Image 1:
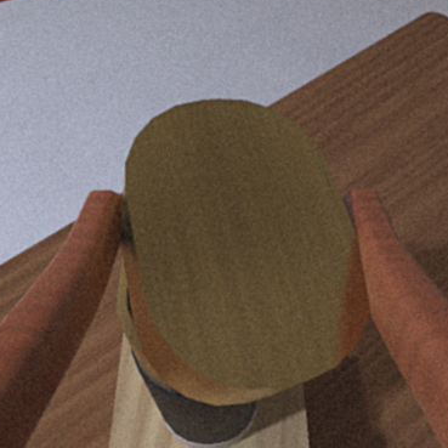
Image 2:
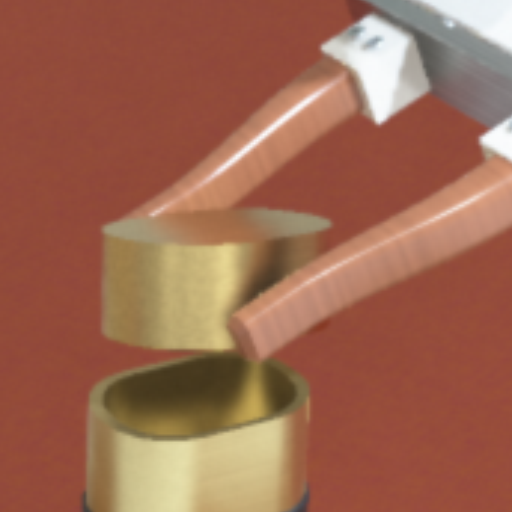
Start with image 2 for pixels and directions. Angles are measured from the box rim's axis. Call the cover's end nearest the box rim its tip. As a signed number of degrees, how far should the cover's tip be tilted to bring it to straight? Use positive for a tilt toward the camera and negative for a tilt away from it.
-15°
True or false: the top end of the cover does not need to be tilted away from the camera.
True
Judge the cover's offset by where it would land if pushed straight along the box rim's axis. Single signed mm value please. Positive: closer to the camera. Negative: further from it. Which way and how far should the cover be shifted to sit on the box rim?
9.6
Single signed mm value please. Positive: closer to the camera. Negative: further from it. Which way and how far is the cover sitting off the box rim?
-9.6
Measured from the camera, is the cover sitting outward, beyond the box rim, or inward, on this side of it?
Outward
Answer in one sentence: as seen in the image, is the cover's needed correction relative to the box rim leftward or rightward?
Its needed correction is leftward.
